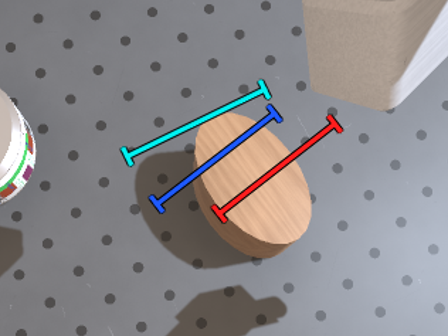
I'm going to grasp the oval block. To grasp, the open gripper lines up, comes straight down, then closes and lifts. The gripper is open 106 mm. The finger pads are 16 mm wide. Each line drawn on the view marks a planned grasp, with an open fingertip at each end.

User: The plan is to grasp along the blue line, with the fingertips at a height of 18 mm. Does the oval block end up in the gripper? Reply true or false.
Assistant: true
